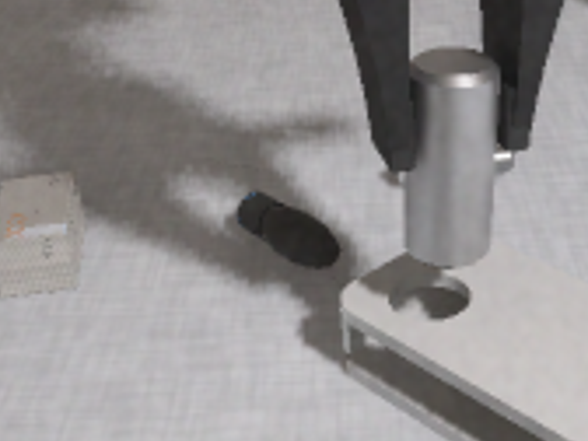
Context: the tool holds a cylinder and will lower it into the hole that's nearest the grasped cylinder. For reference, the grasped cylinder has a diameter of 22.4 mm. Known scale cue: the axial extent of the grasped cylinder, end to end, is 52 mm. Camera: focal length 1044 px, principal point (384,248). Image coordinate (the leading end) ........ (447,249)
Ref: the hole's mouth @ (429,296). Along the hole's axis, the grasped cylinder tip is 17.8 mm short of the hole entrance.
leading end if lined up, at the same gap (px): (427,240)
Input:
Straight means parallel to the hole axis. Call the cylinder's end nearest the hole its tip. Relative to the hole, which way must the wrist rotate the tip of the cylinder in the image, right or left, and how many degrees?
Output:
Right, 3 degrees
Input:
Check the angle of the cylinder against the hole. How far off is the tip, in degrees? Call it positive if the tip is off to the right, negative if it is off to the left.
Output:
-3°
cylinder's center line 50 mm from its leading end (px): (452,67)
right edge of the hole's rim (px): (471,295)
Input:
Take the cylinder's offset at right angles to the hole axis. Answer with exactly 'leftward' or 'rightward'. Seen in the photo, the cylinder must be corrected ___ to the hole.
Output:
leftward
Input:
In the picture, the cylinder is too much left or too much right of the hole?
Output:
Too much right
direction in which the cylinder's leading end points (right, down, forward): [0.00, 0.85, 0.52]
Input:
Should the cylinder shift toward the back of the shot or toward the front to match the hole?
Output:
Toward the back
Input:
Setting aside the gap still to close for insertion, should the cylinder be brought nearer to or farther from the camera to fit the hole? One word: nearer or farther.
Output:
farther
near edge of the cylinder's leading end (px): (447,268)
